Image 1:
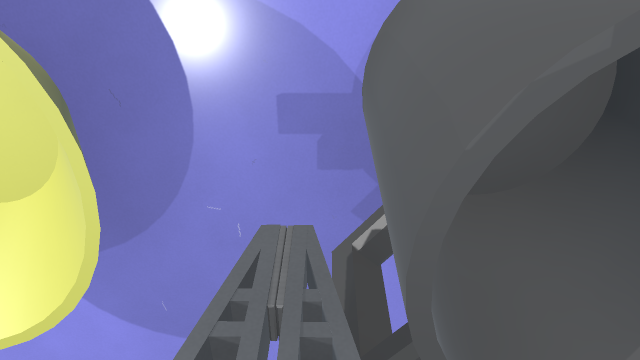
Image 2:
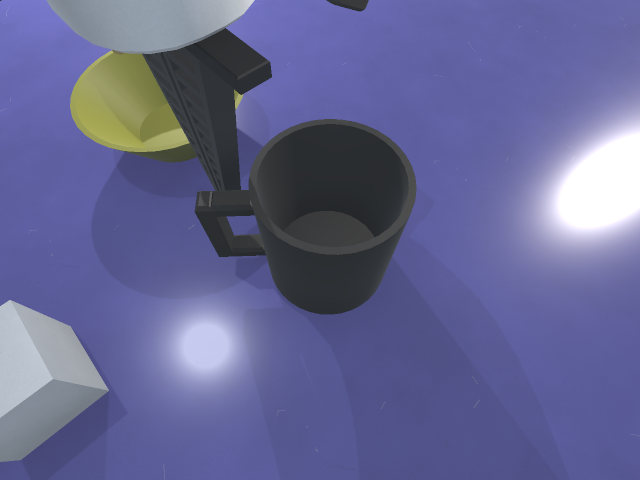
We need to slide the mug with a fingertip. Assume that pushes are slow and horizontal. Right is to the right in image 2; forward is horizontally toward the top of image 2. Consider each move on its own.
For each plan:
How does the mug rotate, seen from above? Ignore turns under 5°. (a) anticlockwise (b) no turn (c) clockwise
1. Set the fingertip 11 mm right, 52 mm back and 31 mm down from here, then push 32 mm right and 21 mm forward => b
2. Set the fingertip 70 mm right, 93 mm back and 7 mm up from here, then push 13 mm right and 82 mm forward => a
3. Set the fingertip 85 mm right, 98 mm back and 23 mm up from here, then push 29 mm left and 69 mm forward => b
